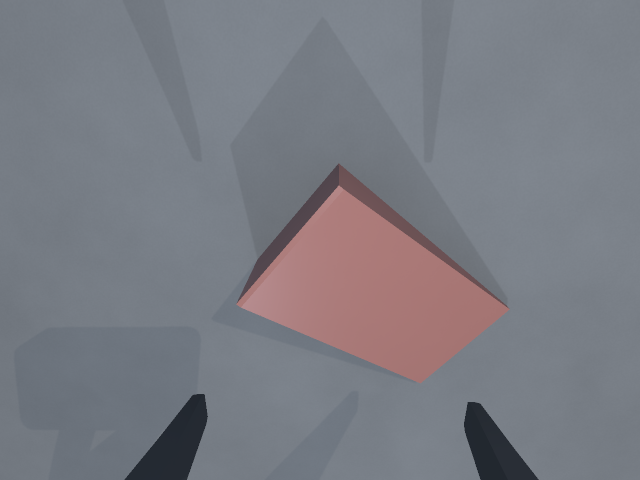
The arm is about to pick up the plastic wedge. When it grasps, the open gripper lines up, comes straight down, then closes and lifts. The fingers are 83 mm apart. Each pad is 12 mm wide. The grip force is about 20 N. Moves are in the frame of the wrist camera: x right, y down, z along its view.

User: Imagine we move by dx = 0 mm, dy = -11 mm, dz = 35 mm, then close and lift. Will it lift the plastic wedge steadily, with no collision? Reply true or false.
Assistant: false

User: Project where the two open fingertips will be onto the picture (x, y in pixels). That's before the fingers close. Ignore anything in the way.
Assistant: (232, 343) and (433, 348)

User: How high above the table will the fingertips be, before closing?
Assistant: 21 mm
